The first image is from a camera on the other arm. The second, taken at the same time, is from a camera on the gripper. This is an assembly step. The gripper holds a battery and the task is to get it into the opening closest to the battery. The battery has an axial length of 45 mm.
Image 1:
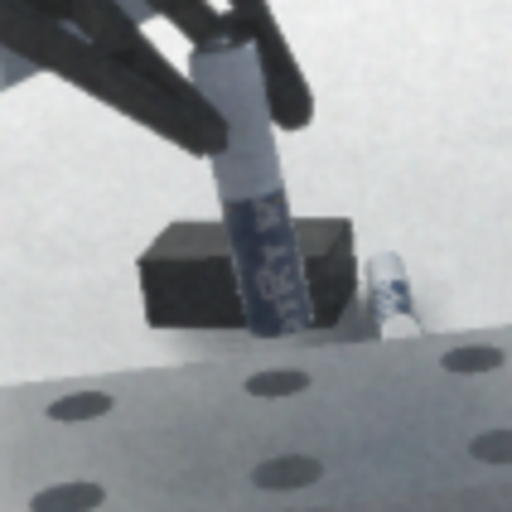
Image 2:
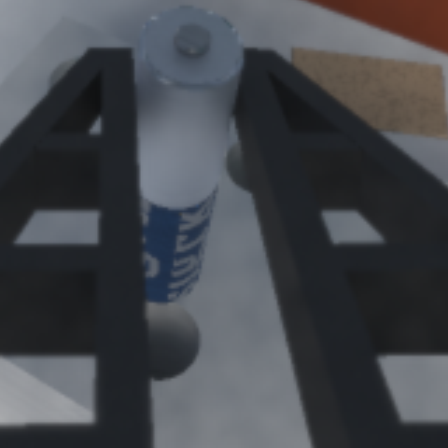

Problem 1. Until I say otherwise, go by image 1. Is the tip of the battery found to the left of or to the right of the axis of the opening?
Right
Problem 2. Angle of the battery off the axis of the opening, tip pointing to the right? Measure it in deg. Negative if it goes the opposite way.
5
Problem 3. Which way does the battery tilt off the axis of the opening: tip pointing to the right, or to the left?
Right
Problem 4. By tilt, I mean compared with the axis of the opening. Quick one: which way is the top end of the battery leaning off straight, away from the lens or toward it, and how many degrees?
Away from the lens, 4°
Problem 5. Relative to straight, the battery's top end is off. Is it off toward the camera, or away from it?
away
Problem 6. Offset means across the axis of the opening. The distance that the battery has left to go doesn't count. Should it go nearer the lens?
No
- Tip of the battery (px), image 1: (281, 326)
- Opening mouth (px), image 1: (277, 382)
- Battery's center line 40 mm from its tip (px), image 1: (225, 73)
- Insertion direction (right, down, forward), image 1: [0.08, 0.85, 0.52]
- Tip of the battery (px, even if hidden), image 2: (159, 264)
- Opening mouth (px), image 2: (157, 338)
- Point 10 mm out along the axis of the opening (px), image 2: (159, 293)
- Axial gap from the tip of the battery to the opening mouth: 10.9 mm
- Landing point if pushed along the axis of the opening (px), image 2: (156, 313)
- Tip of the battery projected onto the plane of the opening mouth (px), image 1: (289, 388)
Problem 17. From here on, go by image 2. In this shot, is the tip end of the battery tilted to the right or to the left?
It's tilted to the left.
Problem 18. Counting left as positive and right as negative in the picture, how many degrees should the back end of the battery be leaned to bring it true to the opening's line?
3°
